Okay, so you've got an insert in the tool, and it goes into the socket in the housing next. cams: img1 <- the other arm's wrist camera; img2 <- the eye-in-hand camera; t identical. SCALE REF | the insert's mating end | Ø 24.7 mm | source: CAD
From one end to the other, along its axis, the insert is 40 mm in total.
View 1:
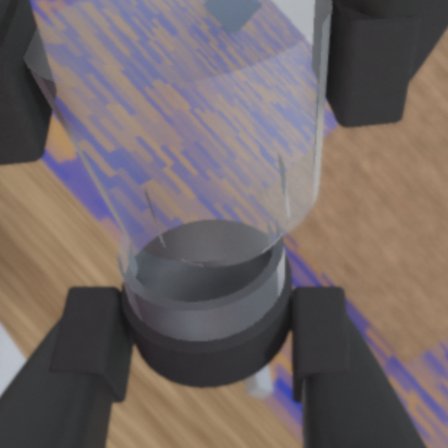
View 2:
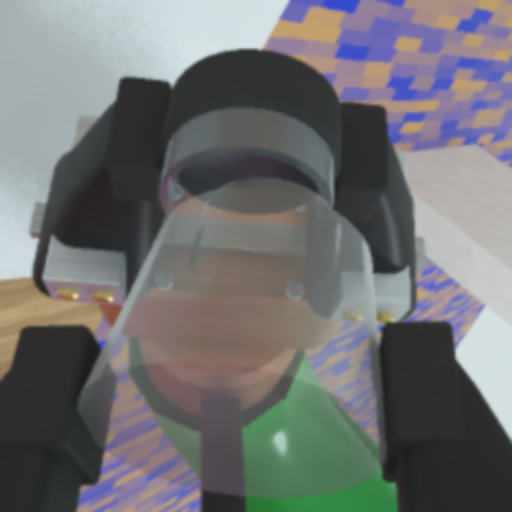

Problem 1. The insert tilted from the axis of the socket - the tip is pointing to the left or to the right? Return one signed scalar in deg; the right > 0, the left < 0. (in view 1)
5
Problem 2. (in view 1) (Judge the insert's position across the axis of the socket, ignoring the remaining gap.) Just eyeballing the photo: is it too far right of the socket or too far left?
It's too far right.
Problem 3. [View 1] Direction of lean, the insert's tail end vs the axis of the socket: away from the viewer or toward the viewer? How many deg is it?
4° away
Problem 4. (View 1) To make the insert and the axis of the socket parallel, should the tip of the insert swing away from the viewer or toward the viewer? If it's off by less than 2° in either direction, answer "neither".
away
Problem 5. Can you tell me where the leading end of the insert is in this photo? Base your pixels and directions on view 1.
(225, 221)
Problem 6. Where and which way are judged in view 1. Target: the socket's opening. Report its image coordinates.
(201, 243)
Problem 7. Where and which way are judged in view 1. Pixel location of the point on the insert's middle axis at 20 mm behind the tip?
(205, 131)
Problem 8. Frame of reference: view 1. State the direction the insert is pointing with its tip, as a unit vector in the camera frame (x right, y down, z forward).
[0.11, 0.78, 0.61]
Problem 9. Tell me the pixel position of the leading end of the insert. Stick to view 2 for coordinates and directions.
(272, 221)
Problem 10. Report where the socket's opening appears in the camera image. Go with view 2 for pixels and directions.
(246, 202)
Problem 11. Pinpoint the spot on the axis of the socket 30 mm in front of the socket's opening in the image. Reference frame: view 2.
(230, 356)
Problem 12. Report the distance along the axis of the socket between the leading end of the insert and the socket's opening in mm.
4.4 mm
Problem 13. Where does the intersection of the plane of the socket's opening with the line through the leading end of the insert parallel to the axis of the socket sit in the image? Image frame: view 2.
(273, 202)
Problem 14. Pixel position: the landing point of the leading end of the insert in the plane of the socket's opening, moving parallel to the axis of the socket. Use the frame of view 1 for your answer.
(227, 238)
